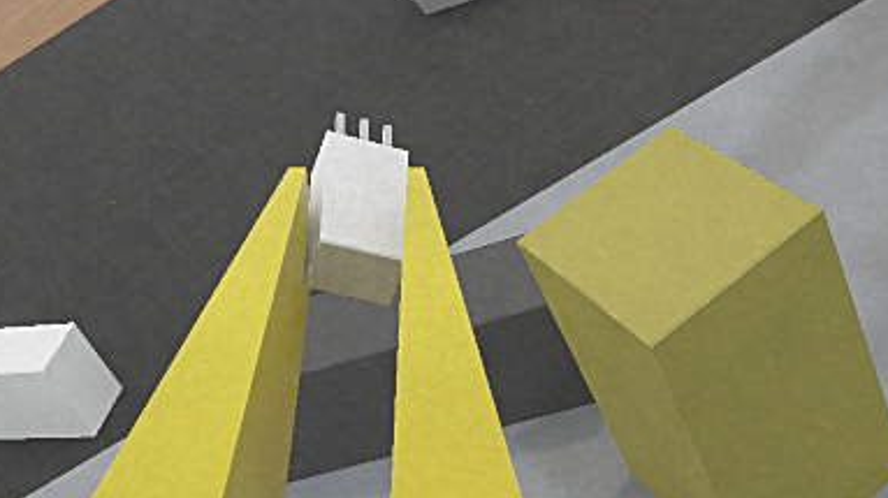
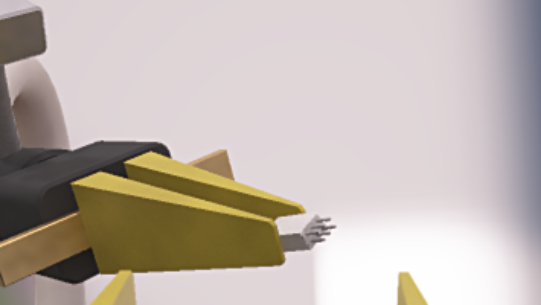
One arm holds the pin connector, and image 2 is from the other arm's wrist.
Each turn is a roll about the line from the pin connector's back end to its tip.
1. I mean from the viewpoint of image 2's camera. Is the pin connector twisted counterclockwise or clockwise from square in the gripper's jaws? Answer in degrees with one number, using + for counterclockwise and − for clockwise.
19

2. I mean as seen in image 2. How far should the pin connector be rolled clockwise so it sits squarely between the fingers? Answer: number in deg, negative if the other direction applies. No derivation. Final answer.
19
